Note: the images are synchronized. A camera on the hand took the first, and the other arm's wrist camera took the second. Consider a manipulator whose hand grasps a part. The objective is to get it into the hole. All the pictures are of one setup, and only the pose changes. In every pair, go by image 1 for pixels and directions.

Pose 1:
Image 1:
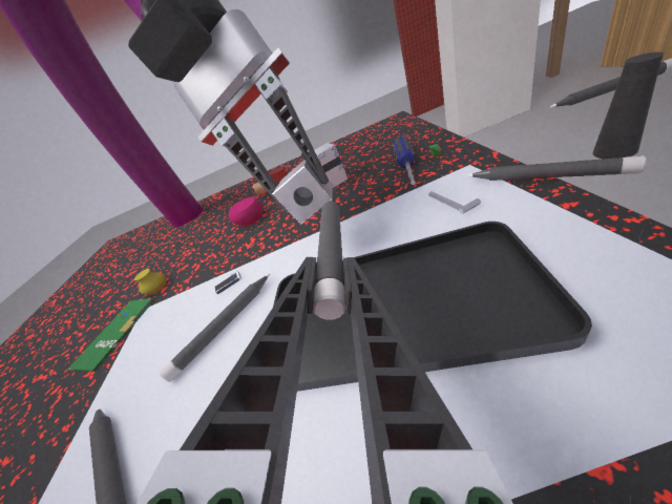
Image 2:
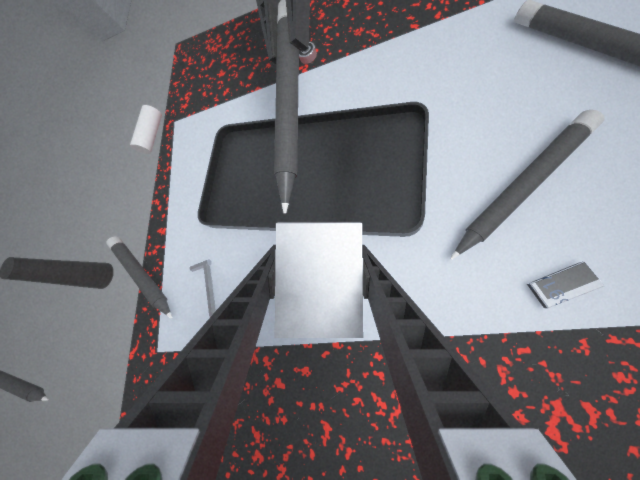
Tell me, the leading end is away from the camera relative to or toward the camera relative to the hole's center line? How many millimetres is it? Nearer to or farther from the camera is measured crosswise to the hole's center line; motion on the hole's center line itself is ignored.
4.8 mm toward

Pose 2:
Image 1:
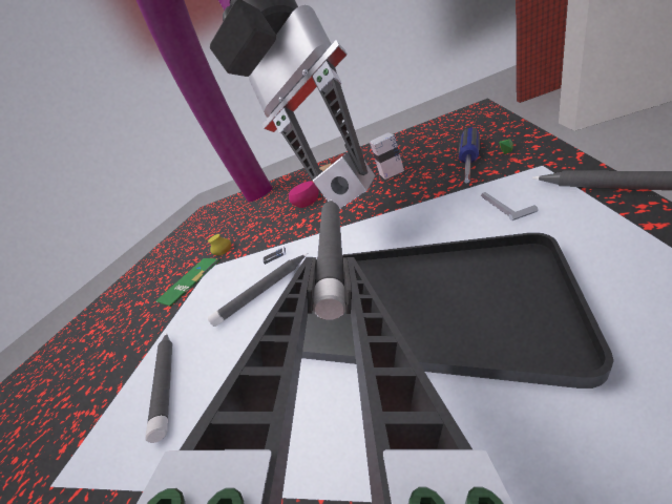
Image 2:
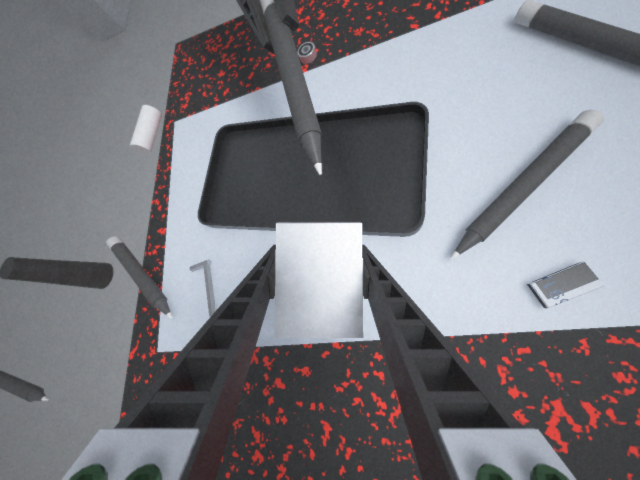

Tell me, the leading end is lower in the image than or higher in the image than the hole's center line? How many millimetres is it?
3.0 mm lower

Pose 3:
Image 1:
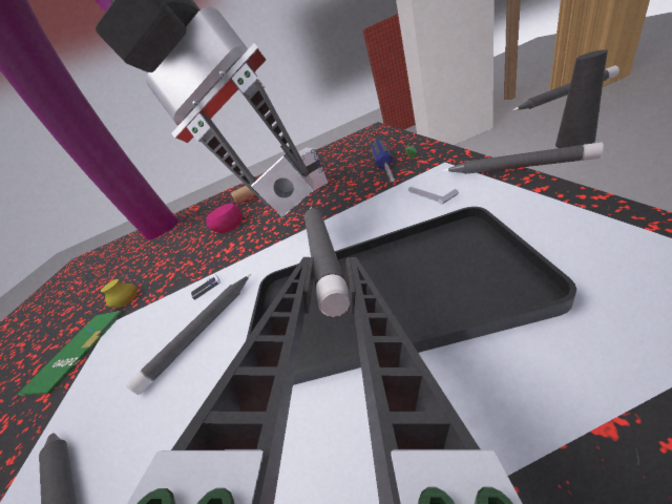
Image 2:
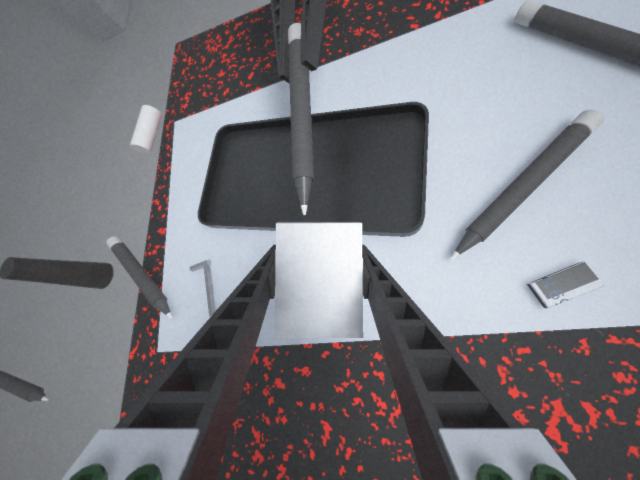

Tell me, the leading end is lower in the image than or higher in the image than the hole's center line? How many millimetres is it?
14.2 mm lower

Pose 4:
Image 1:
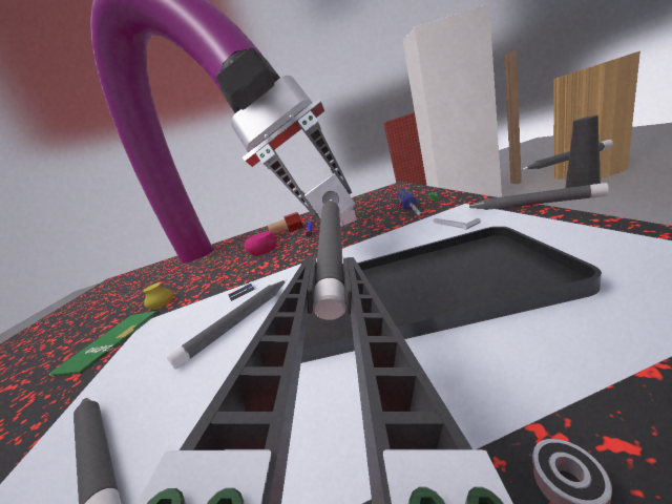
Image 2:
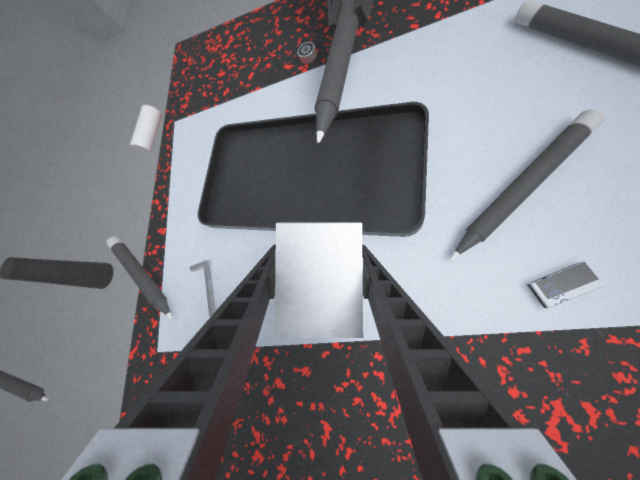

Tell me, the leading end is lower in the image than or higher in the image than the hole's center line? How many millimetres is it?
0.4 mm lower

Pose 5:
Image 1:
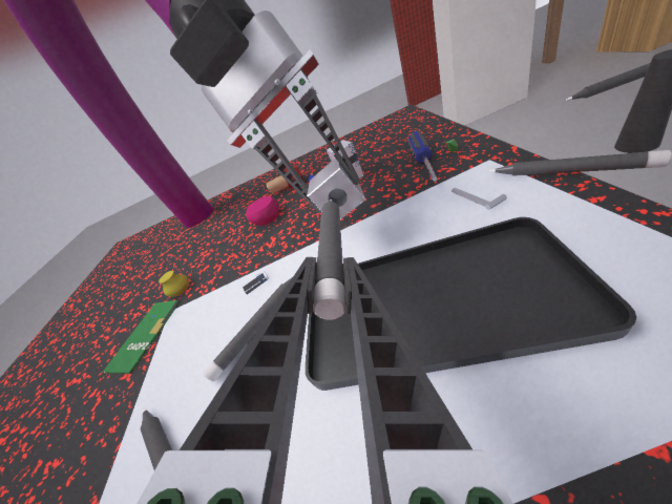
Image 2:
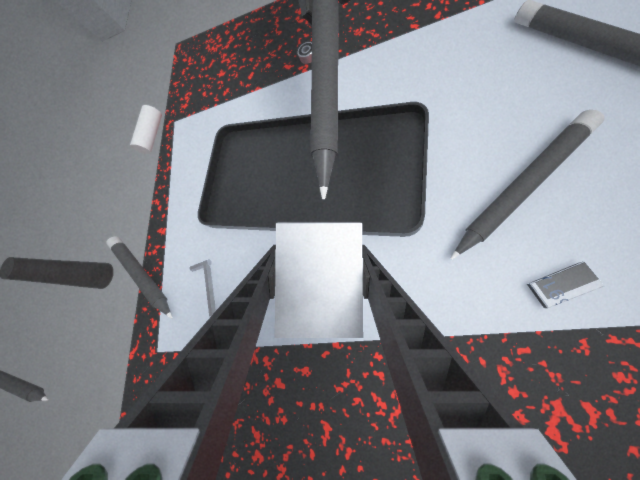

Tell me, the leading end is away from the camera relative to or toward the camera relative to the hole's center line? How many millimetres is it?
3.1 mm toward
